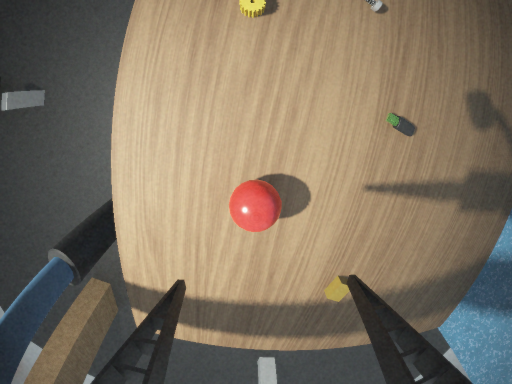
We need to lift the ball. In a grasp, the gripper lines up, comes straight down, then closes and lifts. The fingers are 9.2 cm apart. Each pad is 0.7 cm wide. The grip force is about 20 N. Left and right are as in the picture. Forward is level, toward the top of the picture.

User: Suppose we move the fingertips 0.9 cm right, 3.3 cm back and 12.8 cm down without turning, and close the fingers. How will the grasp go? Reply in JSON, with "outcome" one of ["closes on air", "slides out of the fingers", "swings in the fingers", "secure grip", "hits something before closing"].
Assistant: {"outcome": "slides out of the fingers"}

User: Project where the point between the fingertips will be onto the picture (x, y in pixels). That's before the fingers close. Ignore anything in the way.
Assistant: (267, 224)

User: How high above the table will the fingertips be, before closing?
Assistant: 4.1 cm
